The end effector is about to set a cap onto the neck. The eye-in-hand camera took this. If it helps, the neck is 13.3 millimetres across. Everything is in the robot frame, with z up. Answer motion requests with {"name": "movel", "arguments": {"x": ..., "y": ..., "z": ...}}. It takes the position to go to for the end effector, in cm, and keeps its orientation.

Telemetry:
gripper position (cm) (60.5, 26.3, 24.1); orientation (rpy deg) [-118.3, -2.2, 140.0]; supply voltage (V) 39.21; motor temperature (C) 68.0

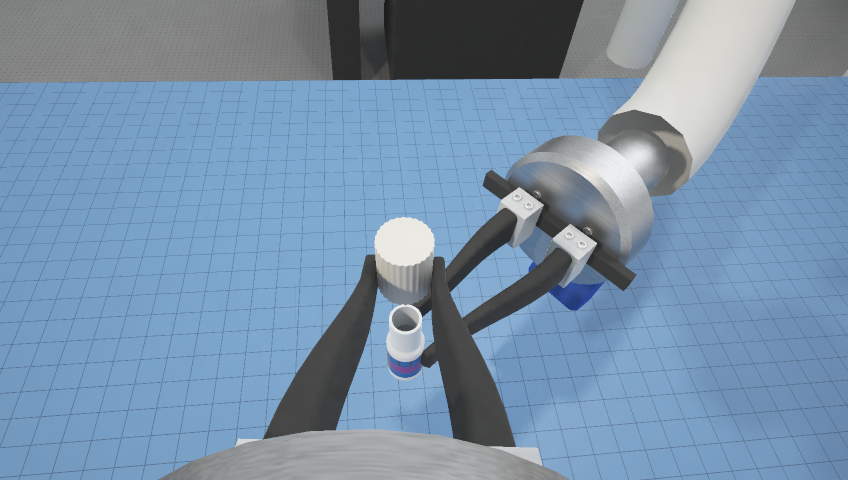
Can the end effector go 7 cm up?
{"name": "movel", "arguments": {"x": 60.5, "y": 26.3, "z": 31.1}}
